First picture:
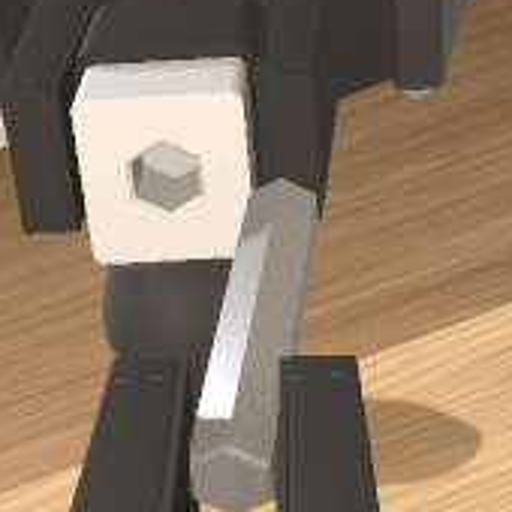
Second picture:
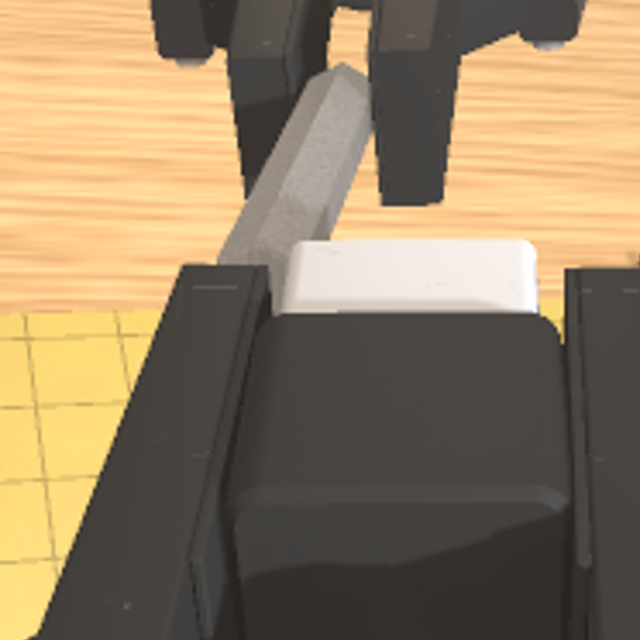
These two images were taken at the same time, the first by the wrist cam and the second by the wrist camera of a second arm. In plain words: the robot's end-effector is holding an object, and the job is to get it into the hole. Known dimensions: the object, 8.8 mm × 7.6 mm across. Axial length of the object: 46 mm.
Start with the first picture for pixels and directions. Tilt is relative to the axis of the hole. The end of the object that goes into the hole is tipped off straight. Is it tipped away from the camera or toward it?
toward

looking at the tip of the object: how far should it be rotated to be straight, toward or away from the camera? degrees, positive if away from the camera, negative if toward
+7°

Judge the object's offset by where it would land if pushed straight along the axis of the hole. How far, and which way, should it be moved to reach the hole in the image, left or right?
14 mm left

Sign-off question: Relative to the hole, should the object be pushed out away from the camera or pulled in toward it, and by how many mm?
Out away from the camera, 3 mm

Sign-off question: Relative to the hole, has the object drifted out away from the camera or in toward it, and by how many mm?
In toward the camera, 3 mm

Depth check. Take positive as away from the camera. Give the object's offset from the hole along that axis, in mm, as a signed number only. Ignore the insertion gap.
-3

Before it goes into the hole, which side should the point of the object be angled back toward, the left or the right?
It should be angled back toward the left.

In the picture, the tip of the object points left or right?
right
